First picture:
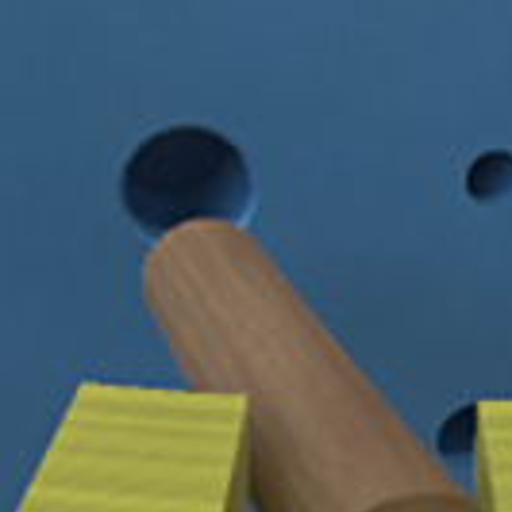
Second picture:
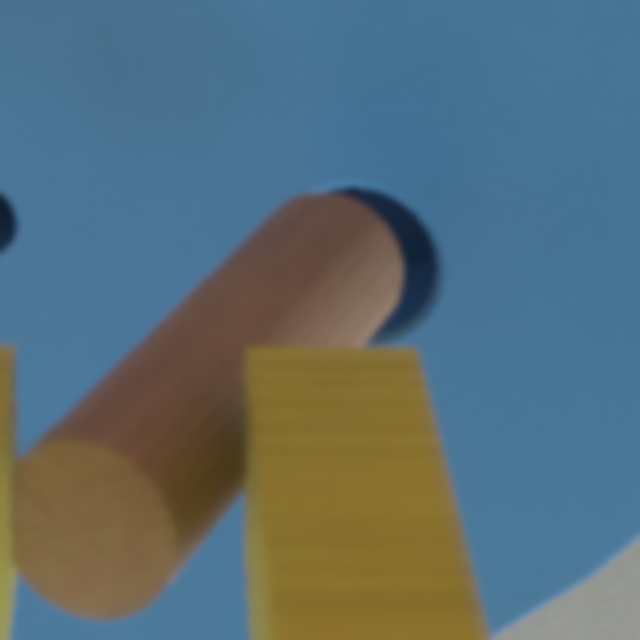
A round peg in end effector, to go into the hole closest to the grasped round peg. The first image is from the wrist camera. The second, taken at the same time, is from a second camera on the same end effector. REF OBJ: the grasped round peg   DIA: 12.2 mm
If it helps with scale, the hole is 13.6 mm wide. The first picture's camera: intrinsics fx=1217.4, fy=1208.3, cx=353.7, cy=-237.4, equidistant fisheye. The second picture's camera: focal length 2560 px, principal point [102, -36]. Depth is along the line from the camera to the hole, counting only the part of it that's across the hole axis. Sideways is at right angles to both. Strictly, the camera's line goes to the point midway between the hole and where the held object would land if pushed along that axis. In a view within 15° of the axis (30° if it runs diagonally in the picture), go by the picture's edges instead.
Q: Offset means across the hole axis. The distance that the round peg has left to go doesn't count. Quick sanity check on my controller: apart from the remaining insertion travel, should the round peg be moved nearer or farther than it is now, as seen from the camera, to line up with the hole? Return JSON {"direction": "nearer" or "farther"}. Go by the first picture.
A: {"direction": "nearer"}

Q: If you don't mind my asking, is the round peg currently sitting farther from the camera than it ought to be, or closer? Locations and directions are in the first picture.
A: farther

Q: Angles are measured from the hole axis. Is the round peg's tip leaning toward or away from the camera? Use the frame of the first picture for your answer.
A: It's leaning toward the camera.

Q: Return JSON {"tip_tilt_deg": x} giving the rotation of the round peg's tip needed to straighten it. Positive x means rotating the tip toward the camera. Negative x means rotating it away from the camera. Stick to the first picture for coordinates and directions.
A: {"tip_tilt_deg": -2.0}

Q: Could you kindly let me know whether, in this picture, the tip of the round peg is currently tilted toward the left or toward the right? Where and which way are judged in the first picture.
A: The tip is tilted toward the left.

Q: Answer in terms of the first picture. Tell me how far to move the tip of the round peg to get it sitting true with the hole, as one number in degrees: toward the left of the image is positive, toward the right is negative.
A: -6.5°

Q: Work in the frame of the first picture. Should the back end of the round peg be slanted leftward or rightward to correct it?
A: It should be slanted leftward.
